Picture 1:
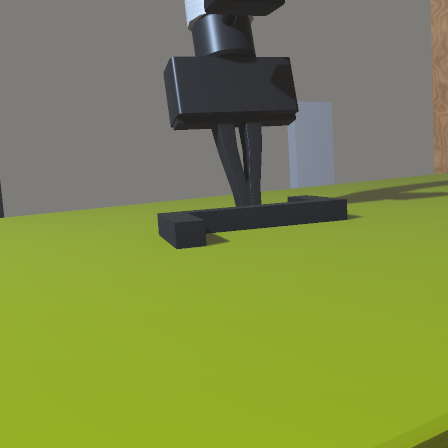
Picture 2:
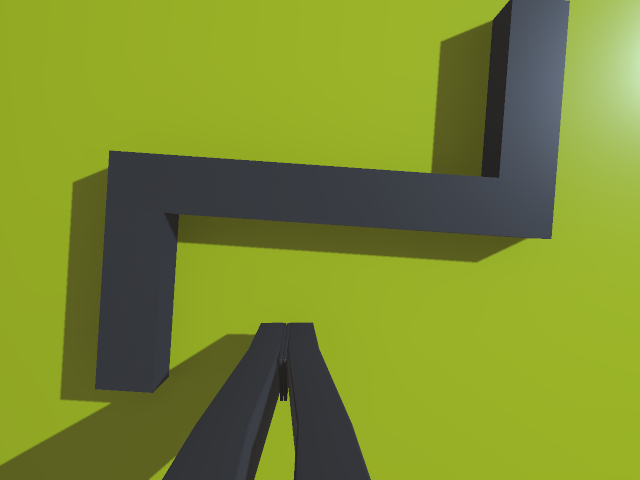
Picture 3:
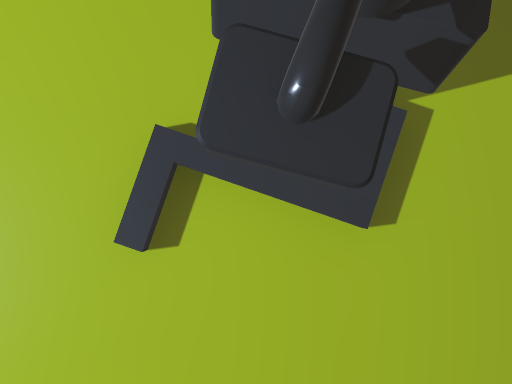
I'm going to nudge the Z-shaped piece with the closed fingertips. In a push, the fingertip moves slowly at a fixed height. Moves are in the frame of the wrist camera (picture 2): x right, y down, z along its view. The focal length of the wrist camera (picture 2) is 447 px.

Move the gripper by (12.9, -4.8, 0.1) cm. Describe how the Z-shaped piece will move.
It slides along with almost no turn.

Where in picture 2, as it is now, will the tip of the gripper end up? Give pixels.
(636, 209)

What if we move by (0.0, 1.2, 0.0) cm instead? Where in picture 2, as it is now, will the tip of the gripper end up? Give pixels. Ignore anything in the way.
(287, 373)
